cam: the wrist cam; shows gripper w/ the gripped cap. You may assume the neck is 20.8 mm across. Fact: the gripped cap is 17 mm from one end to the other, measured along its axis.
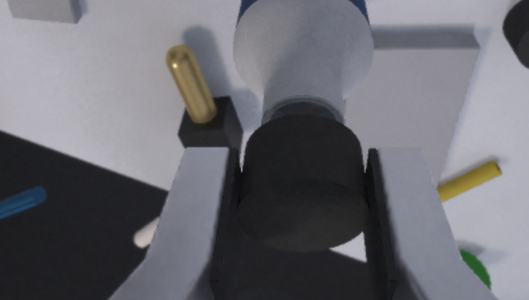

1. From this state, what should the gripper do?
It's lined up and straight, so push it straight on.

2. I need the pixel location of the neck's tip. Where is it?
[303, 126]

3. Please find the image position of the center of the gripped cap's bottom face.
[303, 154]

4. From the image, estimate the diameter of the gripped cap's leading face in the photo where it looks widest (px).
116 px

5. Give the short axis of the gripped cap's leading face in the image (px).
75 px

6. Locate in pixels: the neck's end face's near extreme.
[303, 97]

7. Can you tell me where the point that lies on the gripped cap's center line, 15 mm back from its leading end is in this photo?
[303, 211]

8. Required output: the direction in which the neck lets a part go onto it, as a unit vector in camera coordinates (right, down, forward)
[0.00, -0.64, 0.77]

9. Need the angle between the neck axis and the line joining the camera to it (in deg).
47°

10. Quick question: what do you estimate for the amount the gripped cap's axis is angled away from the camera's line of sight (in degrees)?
51°

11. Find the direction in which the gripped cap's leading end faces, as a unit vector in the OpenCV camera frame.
[0.00, -0.64, 0.77]

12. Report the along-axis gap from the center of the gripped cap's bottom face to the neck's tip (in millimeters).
9 mm

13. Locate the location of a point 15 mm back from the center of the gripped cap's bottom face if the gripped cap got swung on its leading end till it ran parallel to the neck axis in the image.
[303, 211]
